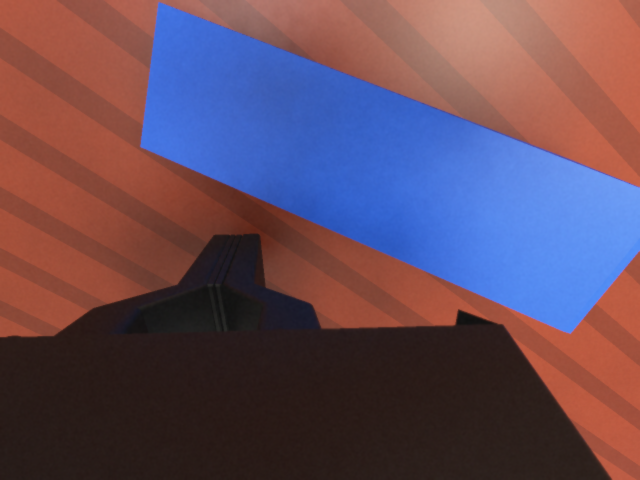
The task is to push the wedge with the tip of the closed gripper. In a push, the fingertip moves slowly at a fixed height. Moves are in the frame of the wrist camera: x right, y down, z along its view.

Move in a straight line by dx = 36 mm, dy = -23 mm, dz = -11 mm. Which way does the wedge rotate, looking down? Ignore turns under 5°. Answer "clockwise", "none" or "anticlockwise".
clockwise
